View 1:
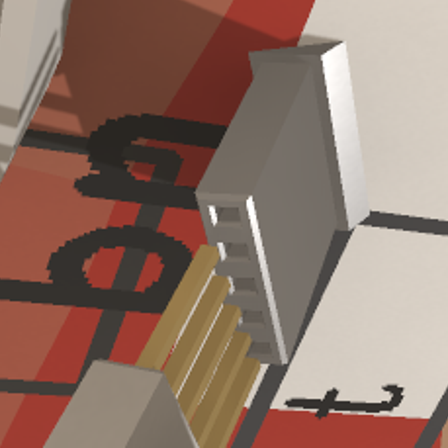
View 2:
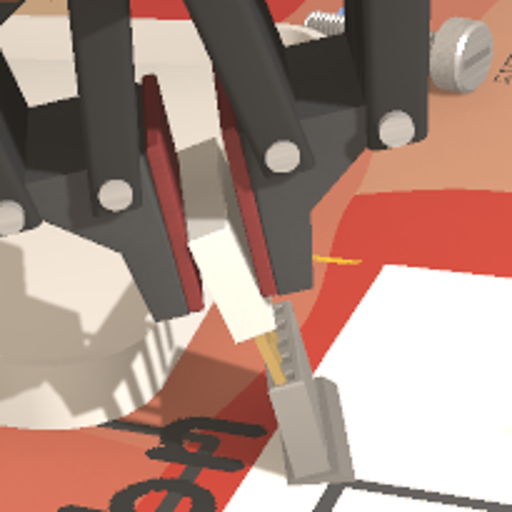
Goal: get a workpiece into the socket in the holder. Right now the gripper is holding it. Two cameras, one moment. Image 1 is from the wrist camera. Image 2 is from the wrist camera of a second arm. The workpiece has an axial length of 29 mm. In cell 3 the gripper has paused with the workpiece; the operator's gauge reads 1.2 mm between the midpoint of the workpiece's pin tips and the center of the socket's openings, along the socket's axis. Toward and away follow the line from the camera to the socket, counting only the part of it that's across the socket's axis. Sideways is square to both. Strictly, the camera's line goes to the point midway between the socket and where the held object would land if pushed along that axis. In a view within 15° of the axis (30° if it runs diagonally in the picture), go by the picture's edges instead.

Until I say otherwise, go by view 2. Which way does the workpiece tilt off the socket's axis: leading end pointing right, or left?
Right

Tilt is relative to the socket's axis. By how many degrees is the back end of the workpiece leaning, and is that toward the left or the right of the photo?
7°, toward the left.

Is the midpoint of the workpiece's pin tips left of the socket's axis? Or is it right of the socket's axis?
Left

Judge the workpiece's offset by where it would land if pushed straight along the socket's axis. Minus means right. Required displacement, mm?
-0.7 mm

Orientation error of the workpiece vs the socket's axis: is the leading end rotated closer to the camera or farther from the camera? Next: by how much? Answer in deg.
5° farther

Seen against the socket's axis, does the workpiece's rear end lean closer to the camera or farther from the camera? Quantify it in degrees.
5° closer

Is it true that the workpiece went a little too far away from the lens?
No
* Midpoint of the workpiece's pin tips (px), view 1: [233, 309]
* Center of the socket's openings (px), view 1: [242, 286]
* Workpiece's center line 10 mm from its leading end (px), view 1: [173, 431]
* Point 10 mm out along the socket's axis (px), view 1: [194, 401]
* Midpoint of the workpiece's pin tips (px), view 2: [274, 341]
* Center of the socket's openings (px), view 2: [279, 342]
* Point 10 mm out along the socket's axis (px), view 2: [262, 286]
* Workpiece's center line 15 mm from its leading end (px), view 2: [237, 263]
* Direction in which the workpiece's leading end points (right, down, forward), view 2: [0.42, 0.76, 0.49]
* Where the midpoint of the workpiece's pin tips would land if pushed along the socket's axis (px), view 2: [276, 348]
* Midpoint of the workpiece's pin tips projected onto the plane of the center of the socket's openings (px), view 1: [238, 295]

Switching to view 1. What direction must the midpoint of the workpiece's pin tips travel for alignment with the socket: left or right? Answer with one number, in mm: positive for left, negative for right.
0.0
